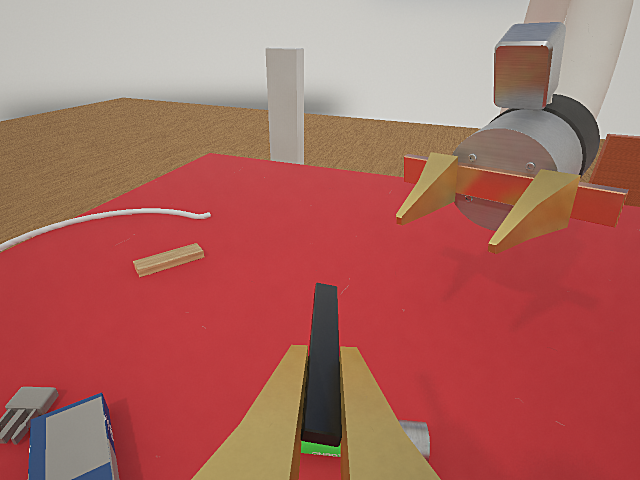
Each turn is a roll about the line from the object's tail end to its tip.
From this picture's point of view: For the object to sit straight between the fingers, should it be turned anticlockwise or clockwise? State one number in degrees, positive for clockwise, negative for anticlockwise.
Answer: -10
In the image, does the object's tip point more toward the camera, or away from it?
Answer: away
